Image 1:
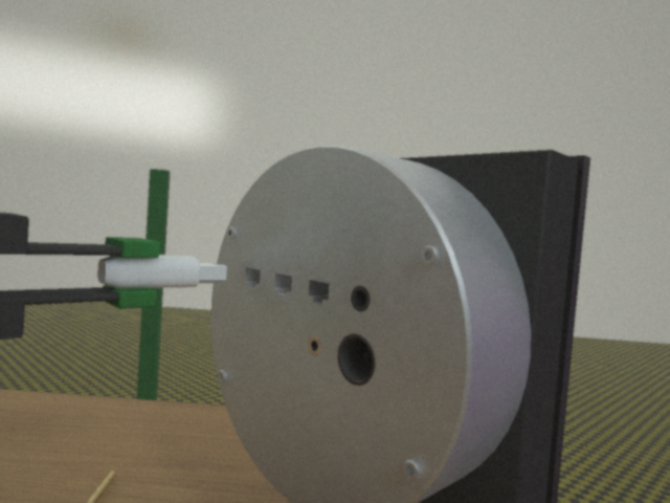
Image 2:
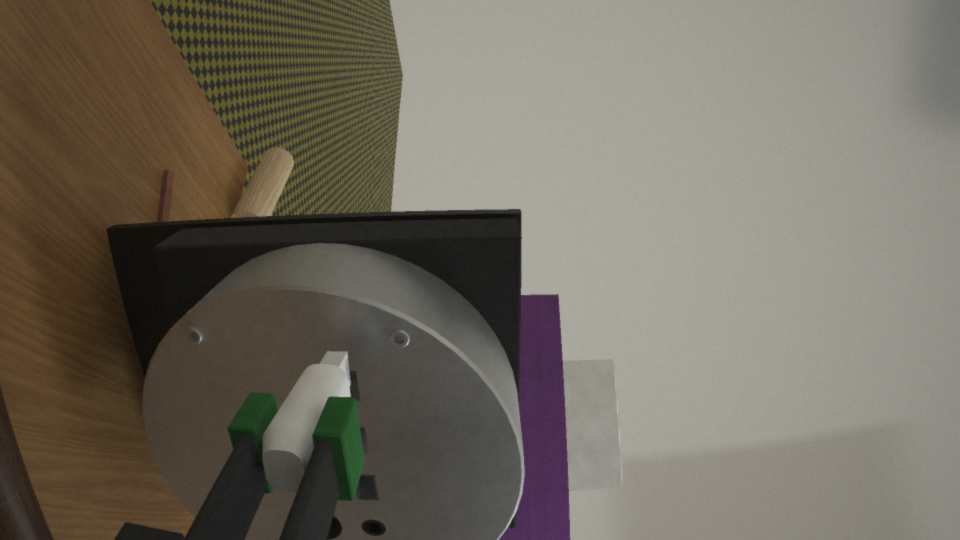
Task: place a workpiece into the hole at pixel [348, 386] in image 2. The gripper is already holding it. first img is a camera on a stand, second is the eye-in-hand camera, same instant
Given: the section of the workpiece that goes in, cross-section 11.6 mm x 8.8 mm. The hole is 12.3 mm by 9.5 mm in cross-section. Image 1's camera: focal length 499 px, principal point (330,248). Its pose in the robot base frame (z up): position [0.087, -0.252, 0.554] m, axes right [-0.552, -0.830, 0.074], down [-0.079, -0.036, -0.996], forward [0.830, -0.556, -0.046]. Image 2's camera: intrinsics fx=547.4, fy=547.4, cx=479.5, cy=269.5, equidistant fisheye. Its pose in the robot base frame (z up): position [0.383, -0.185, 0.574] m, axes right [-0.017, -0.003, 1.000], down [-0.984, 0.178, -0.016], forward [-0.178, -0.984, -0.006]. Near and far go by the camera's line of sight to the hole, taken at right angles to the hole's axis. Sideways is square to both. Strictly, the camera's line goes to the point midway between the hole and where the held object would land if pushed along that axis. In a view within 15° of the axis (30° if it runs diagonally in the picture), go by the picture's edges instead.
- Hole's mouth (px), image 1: (252,275)
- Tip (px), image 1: (221,271)
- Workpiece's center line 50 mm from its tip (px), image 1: (116,271)
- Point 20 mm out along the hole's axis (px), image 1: (217,276)
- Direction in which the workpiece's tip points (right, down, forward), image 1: [0.77, 0.03, 0.63]
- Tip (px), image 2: (339,367)
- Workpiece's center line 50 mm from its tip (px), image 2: (291,457)
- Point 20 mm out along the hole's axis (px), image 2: (335,420)
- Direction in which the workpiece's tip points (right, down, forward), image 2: [0.00, -0.27, 0.96]
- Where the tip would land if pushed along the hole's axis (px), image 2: (345,353)
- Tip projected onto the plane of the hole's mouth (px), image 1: (237,271)
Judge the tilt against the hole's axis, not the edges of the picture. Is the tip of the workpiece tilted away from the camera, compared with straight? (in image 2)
Yes
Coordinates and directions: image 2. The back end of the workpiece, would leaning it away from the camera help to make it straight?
Yes
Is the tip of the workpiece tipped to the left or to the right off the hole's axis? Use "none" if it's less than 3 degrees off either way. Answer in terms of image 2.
none
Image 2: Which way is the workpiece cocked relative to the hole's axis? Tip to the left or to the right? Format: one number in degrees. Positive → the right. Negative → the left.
2
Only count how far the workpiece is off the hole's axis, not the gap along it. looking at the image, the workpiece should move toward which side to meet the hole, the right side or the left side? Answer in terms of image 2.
the right side
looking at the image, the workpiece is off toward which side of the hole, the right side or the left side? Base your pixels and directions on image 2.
the left side
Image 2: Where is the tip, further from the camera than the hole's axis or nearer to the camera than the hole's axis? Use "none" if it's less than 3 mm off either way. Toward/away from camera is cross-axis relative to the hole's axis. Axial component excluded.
Nearer
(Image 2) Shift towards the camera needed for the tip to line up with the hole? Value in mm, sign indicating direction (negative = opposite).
-12.2
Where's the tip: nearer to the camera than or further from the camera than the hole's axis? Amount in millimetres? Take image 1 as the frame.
Further, 13.0 mm
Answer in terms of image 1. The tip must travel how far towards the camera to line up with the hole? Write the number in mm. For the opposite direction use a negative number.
13.0
